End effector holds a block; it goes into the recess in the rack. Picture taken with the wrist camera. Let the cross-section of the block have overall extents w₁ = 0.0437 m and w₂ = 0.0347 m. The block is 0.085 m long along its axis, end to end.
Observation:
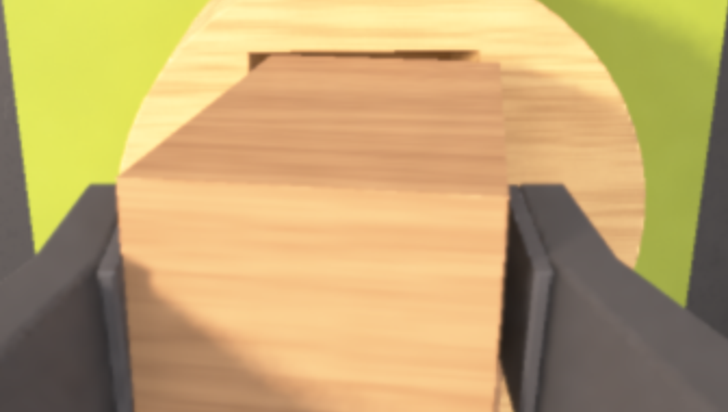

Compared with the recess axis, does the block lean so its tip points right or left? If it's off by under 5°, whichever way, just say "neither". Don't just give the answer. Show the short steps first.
Tip at (382, 146)
50 mm back along its center line: (347, 231)
If it were straight, that would be at (404, 246)
The difference has a component of 52.5 px left
At about 6.72 px/mm, that's 52.5 / 6.72 = 7.8 mm
Its rear end leans asin(7.8 / 50) = 9° that way, so its tip points right
So: right
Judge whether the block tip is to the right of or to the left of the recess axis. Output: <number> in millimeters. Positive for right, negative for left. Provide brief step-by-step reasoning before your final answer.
Tip at (382, 146), recess at (363, 140)
Gap along the axis ≈ 4.6 mm
Pushed straight in, it lands at (380, 139)
Its miss has a component of 16.7 px right
Scale that way ≈ 4.98 px/mm
Offset = 16.7 / 4.98 = 3.4 mm
So: +3.4
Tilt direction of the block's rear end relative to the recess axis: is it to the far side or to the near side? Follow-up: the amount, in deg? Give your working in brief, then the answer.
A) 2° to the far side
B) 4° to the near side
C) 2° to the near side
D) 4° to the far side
Tip at (382, 146)
50 mm back along its center line: (347, 231)
If it were straight, that would be at (404, 246)
The difference has a component of 23.8 px to the near side
At about 6.19 px/mm, that's 23.8 / 6.19 = 3.8 mm
Its rear end leans asin(3.8 / 50) = 4° that way, so its tip points to the far side
So: B
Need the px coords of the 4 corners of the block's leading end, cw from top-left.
(272, 54), (499, 62), (489, 235), (274, 223)
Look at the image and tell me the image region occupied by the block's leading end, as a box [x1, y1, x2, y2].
[272, 54, 499, 235]
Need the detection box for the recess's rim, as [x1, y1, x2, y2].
[247, 49, 480, 225]
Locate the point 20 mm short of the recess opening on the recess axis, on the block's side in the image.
(369, 172)
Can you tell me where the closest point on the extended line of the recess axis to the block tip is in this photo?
(364, 147)
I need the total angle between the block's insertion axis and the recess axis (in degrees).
10
